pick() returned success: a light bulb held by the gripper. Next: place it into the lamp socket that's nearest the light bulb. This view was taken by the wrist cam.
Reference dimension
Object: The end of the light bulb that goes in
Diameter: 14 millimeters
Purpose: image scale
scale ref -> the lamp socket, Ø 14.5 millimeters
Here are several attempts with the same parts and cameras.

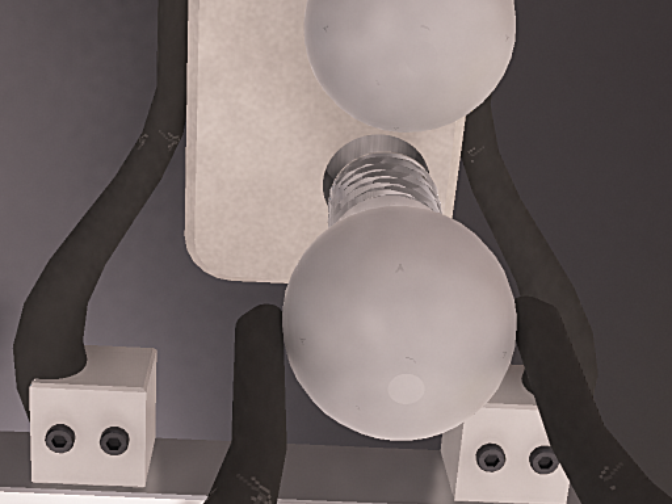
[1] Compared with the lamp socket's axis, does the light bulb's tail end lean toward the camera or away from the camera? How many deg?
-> 0°

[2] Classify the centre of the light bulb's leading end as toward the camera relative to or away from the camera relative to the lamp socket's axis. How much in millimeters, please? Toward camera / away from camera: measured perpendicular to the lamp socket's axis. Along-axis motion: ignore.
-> Toward, 2 mm
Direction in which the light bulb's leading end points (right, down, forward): [0.04, -0.41, 0.91]

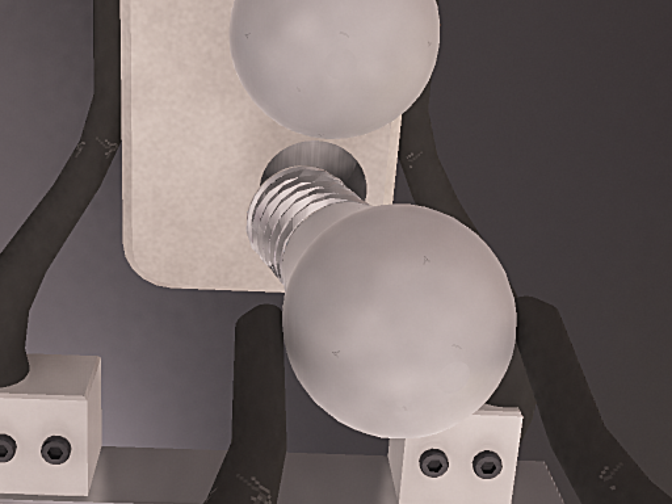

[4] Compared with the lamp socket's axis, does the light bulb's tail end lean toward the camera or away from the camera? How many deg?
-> Toward, 1°

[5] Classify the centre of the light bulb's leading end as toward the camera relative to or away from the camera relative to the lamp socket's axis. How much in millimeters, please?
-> Toward, 1 mm
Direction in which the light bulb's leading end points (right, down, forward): [-0.34, -0.34, 0.88]

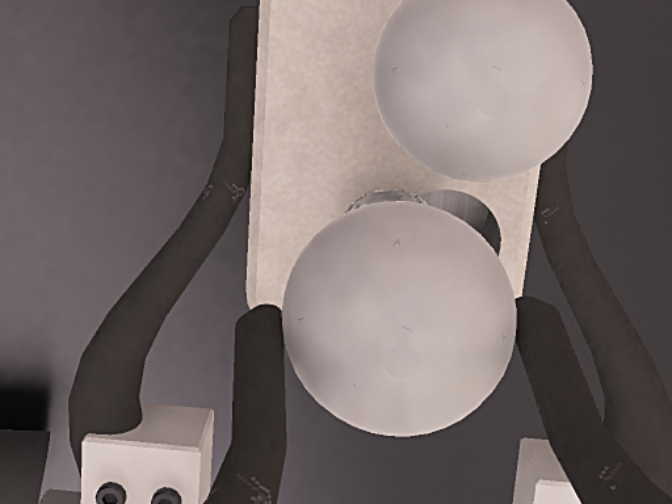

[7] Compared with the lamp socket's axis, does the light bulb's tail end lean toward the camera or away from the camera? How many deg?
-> Toward, 6°

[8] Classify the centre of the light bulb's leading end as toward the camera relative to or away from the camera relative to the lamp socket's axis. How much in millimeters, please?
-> Toward, 2 mm
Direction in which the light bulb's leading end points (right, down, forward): [0.08, -0.22, 0.97]

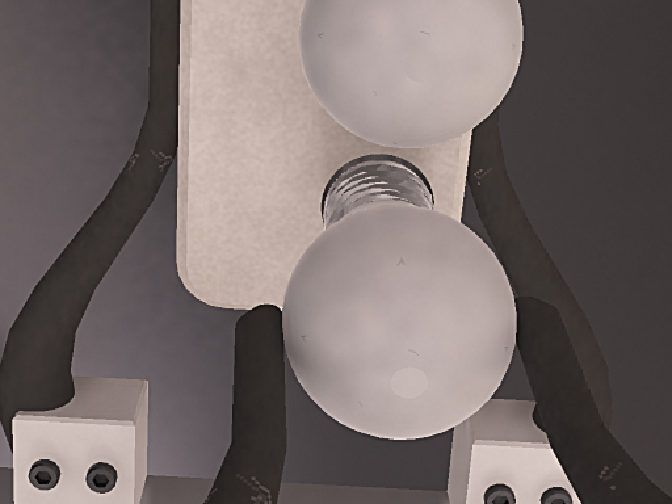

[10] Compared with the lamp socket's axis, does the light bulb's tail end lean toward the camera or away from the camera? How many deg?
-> 0°

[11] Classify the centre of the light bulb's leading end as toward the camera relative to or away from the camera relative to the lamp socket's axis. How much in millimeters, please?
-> 0 mm
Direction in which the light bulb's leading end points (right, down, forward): [0.02, -0.37, 0.93]

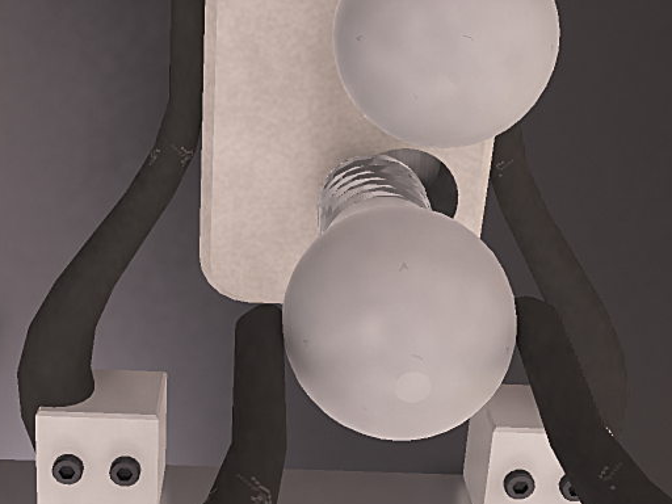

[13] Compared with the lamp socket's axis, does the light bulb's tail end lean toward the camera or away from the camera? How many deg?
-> 0°

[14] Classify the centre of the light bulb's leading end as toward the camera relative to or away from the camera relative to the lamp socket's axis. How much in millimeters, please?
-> Toward, 2 mm
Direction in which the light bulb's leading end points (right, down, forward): [-0.01, -0.40, 0.92]

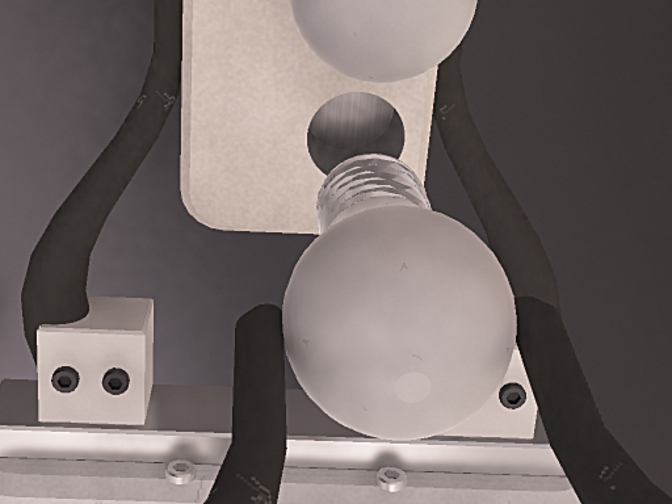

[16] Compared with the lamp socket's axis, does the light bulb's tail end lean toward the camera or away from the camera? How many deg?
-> 0°

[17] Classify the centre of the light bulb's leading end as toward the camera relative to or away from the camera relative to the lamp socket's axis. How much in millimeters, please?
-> 0 mm
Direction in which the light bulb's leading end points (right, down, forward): [-0.01, -0.40, 0.92]

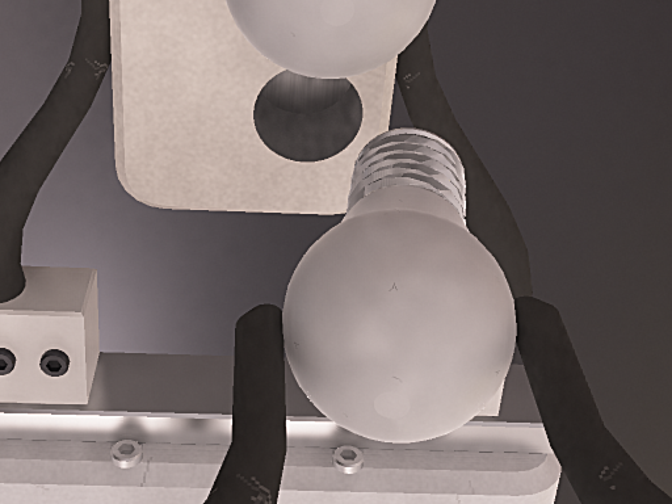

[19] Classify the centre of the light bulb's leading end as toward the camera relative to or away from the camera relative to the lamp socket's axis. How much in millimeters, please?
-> Away, 5 mm
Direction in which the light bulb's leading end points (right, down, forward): [0.14, -0.53, 0.84]

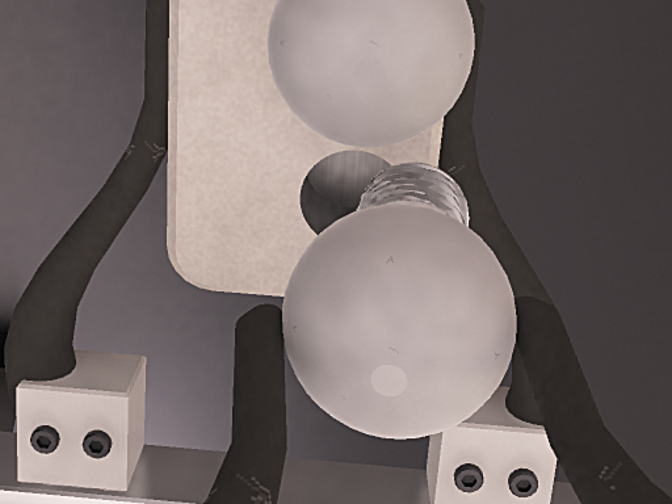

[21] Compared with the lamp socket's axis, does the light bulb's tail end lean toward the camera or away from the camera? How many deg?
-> Toward, 2°

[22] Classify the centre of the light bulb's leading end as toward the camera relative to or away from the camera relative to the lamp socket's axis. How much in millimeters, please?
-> Toward, 2 mm
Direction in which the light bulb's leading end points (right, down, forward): [0.18, -0.35, 0.92]
